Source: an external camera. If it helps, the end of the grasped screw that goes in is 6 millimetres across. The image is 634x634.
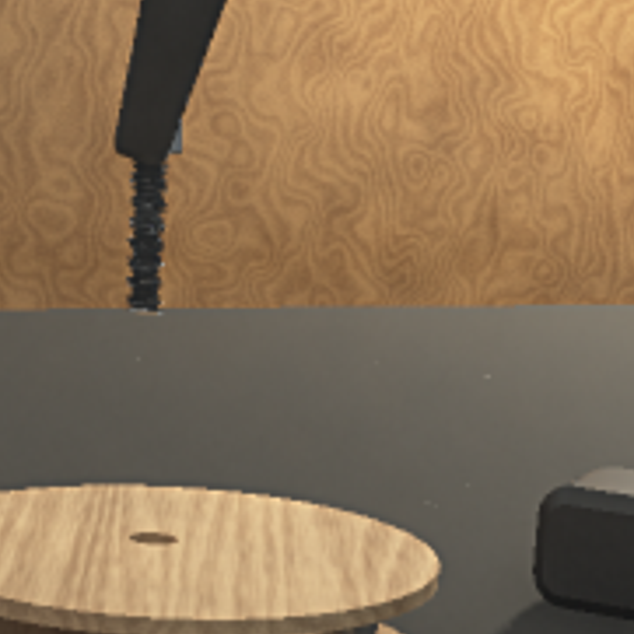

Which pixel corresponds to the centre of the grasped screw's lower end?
(143, 313)
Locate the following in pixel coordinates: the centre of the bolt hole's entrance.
(153, 538)
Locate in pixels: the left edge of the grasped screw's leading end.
(124, 311)
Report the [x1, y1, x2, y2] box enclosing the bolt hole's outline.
[128, 532, 178, 544]
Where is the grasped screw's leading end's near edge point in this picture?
(143, 312)
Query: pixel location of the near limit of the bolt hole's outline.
(153, 544)
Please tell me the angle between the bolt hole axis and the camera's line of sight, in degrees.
76.2°
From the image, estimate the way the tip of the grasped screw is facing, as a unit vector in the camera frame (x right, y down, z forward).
[-0.05, 1.00, 0.08]
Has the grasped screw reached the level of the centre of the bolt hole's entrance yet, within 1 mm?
No
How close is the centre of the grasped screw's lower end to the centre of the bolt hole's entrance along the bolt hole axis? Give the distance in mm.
35.1 mm
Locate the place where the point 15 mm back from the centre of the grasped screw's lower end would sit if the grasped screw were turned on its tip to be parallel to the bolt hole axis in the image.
(148, 212)
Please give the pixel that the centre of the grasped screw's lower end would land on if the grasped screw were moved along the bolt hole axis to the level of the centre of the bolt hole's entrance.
(132, 541)
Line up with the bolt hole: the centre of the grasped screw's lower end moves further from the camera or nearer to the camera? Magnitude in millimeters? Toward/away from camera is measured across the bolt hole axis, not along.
Hard to tell from this view: somewhere between 5.0 mm nearer and 5.0 mm further. I'd look again from closer, or from another side.
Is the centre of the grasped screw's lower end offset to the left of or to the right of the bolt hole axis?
Left
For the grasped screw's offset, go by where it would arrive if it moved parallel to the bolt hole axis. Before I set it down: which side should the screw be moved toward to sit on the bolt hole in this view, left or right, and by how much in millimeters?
Right, 3.1 millimeters
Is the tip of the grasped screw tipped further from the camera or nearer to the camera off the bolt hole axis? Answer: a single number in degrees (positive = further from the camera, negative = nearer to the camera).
-8.5
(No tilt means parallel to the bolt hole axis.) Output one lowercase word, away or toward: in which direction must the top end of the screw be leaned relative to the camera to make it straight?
toward
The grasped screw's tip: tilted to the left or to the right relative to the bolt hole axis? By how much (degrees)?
Right, 0.4°
